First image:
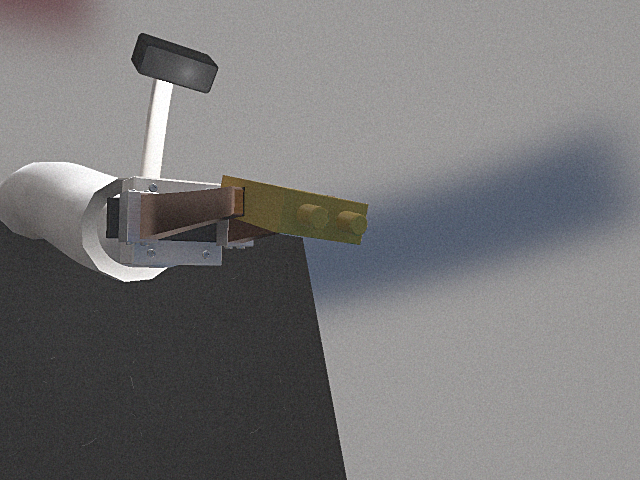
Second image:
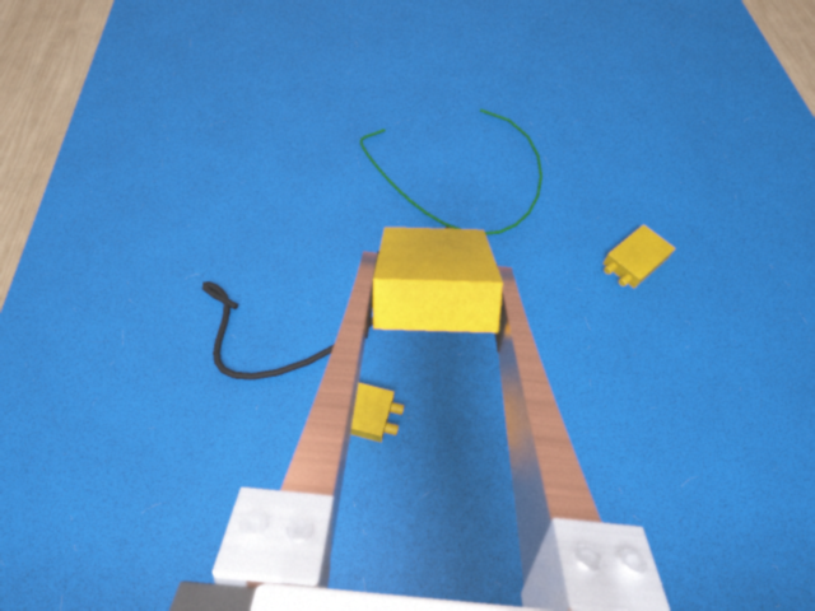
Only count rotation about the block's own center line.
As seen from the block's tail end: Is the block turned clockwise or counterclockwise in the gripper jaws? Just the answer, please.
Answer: Counterclockwise
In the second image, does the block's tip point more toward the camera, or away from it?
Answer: Away
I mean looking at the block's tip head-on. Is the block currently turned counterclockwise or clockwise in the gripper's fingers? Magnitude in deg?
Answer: 5 deg clockwise
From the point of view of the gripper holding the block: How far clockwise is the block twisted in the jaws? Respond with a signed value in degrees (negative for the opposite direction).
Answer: -5
